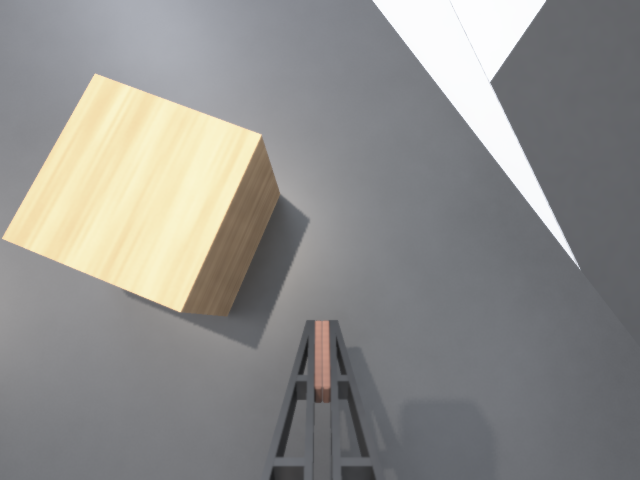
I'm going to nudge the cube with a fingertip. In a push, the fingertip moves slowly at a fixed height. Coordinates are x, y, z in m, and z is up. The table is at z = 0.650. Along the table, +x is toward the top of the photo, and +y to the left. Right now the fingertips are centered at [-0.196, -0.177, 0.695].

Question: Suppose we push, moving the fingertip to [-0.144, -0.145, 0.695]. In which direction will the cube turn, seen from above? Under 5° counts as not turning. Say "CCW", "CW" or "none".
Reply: CCW
